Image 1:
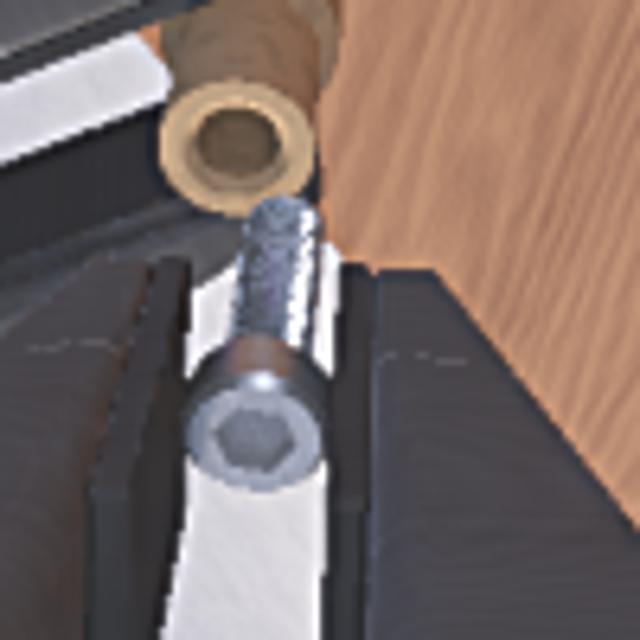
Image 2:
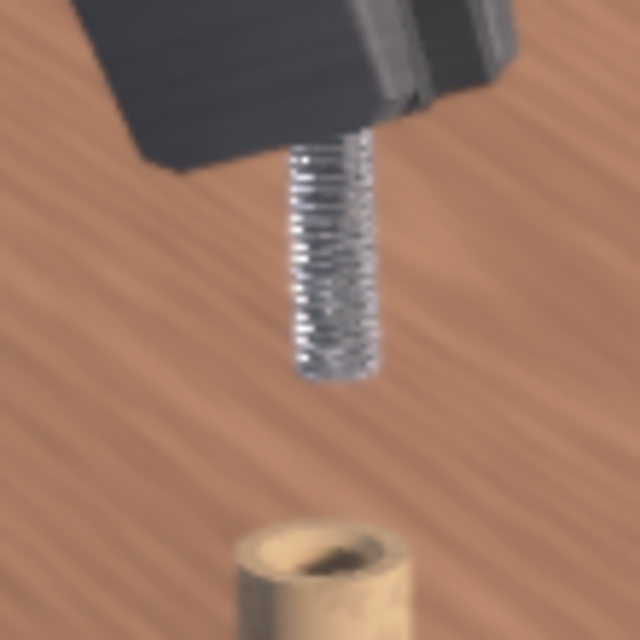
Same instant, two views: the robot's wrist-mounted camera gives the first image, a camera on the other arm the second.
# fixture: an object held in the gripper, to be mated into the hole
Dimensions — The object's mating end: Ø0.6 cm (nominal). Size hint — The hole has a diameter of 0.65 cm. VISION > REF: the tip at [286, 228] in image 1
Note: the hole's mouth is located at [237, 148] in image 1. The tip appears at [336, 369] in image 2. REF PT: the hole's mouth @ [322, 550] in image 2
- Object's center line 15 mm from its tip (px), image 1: [266, 359]
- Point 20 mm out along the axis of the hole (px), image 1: [217, 307]
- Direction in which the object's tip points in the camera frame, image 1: [0.07, -0.45, 0.89]
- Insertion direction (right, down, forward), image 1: [0.03, -0.45, 0.89]
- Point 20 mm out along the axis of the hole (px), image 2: [318, 260]
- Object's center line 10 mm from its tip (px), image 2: [332, 225]
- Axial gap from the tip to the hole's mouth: 11.5 mm
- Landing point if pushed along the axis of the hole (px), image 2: [338, 528]
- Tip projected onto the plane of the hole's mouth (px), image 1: [293, 142]
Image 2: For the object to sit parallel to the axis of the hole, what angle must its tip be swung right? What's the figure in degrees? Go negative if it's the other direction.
-1
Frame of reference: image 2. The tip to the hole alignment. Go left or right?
Left
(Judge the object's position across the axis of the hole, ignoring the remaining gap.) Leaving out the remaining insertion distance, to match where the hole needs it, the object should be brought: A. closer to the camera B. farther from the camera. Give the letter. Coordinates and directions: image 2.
A
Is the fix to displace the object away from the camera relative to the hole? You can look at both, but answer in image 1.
Yes
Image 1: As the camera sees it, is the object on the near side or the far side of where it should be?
the near side
